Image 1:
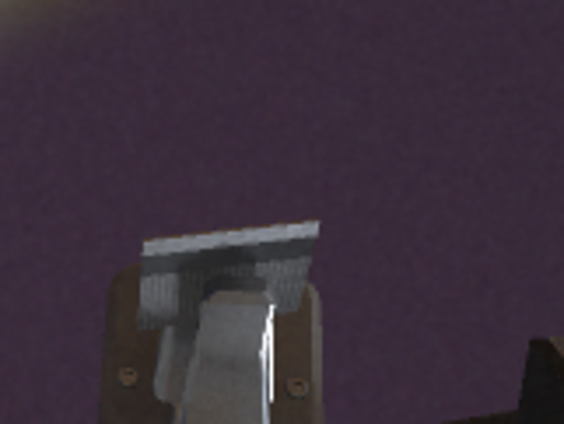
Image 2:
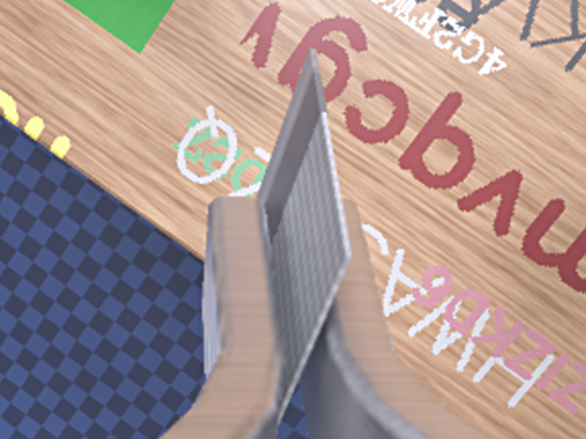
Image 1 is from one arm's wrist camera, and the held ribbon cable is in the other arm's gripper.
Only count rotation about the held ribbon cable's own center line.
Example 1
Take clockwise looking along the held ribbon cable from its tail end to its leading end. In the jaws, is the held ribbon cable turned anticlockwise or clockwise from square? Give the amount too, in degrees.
Clockwise, 12 degrees
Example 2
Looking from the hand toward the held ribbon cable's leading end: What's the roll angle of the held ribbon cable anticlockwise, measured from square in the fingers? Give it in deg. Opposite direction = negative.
-12
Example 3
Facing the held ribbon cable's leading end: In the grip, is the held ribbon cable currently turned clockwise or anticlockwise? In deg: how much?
Anticlockwise, 12 degrees
